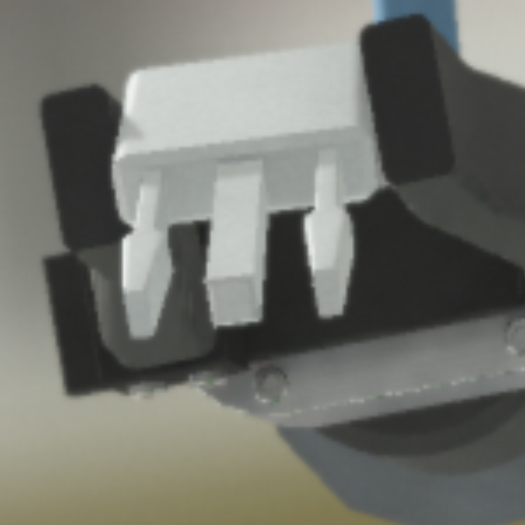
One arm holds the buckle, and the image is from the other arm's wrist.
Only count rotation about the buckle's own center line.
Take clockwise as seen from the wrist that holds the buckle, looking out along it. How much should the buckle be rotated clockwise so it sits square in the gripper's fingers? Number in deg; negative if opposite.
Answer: 5
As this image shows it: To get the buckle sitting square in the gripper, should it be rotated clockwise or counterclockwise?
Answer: Counterclockwise
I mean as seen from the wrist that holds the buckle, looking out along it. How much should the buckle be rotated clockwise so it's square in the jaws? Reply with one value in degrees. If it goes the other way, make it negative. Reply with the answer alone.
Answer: 5
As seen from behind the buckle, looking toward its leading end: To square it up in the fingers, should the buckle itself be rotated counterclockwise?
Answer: No
